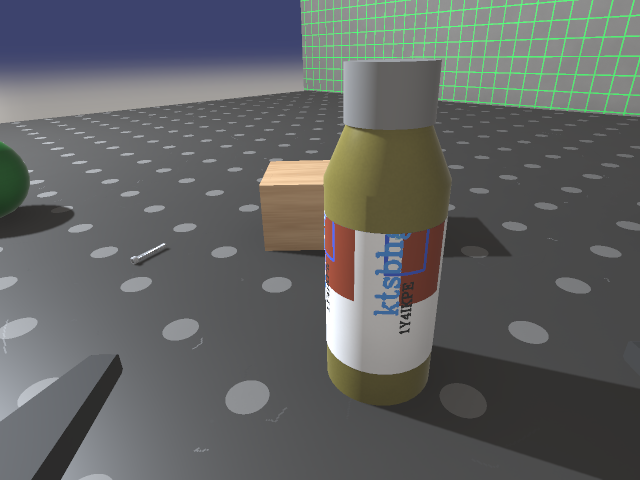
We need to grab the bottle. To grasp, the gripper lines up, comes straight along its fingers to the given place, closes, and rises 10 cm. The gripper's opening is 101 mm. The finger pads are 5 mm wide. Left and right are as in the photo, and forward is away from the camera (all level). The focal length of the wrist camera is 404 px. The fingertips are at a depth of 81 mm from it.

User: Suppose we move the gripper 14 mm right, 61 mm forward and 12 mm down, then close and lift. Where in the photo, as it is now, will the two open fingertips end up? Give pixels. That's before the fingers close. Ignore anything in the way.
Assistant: (247, 266) and (536, 259)

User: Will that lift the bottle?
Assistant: Yes

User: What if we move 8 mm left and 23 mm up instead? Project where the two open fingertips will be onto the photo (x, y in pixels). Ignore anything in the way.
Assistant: (47, 263) and (620, 248)

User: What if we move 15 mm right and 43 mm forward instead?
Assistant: (235, 258) and (576, 249)
